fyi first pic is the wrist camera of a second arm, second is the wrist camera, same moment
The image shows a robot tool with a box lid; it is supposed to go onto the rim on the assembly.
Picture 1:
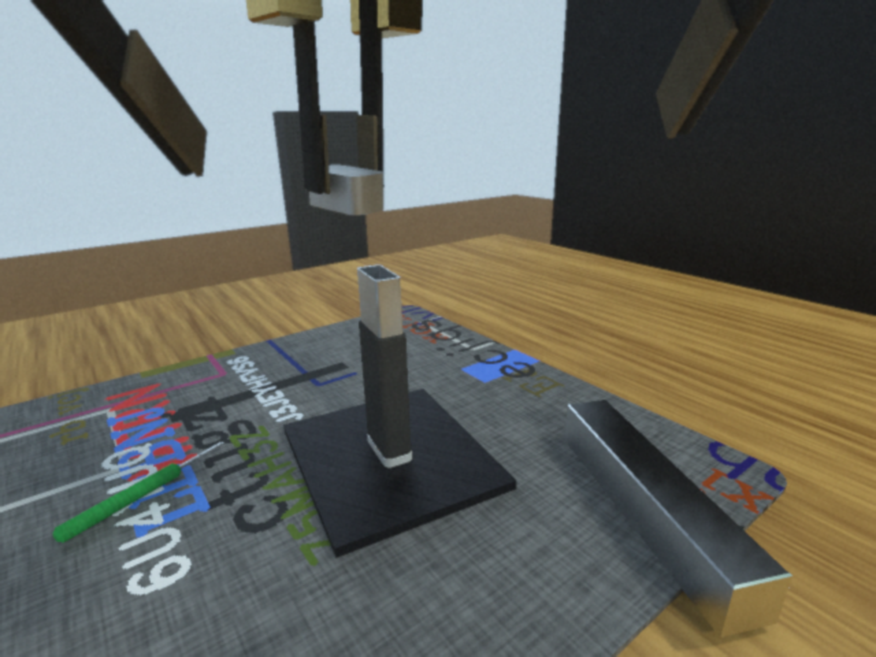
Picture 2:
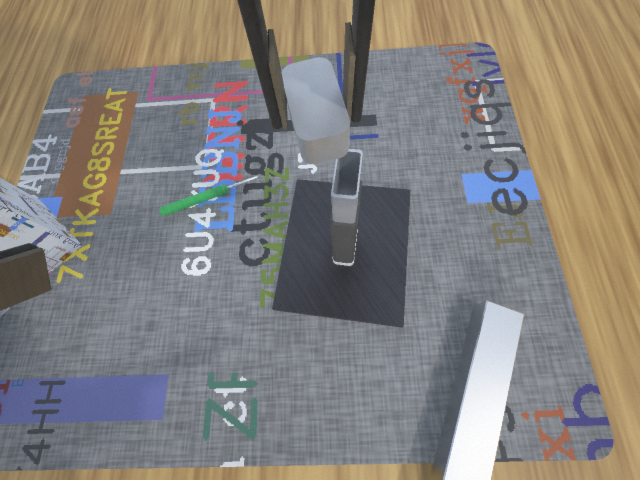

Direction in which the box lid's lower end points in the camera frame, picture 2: [0.06, 0.30, 0.95]

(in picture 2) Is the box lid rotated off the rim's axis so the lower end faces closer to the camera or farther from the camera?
Farther
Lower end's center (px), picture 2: (317, 125)

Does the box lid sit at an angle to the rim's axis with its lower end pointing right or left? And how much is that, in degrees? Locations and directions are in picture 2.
0°
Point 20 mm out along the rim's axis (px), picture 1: (374, 221)
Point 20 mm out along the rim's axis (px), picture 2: (348, 140)
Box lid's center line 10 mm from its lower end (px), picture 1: (345, 178)
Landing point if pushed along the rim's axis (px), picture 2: (321, 169)
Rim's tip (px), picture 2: (347, 172)

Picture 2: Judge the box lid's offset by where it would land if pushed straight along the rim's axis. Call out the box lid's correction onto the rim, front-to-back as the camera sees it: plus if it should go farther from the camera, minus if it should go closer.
-2 mm

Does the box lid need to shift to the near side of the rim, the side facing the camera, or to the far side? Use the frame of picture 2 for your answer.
near

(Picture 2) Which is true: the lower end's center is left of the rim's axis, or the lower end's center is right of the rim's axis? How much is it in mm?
Left, 10 mm

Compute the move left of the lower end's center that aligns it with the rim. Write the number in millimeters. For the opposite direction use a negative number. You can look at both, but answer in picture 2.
-10
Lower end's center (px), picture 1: (346, 207)
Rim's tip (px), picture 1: (377, 272)

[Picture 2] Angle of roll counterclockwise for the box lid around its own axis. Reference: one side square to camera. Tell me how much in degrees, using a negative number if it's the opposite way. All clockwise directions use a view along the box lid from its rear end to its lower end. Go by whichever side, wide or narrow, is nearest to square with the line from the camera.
8
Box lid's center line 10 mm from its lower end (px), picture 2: (315, 104)

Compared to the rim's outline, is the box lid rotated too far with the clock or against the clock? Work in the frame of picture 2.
against
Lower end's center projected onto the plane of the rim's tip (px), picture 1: (352, 275)

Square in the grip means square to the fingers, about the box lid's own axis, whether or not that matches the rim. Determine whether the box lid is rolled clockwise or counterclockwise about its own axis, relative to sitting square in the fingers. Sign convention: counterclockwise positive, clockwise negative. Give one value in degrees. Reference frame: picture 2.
10
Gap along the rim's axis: 26 mm

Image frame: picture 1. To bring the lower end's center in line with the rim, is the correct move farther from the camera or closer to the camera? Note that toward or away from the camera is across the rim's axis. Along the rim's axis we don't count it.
Farther

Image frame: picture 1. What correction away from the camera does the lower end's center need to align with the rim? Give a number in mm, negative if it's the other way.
3

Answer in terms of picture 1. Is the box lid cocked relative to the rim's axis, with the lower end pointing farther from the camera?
Yes
